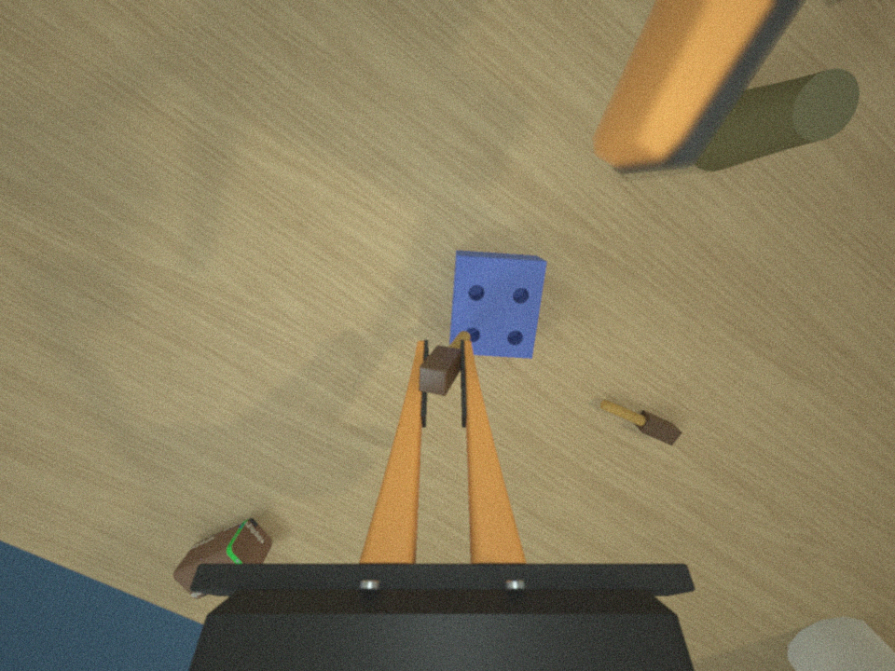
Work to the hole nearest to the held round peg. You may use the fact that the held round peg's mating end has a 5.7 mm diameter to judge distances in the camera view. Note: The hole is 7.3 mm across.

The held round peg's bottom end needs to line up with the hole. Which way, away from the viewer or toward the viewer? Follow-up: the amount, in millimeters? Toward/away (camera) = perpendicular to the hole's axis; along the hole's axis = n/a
Away, 2 mm

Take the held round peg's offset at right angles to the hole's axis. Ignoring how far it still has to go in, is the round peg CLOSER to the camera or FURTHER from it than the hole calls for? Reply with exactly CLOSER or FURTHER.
CLOSER

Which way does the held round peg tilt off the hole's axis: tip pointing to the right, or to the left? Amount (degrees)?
Right, 16°

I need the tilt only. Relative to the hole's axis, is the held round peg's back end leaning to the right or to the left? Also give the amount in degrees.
Left, 16°
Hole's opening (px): [472, 335]
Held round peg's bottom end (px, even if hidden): [464, 336]
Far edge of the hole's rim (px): [473, 342]
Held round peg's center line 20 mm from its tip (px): [452, 353]
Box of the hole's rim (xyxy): [464, 327, 480, 342]
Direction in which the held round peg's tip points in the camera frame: [0.27, -0.33, 0.90]
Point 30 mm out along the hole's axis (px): [477, 360]
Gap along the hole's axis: 6 mm
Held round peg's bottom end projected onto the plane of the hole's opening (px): [463, 331]
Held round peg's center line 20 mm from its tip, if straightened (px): [466, 353]
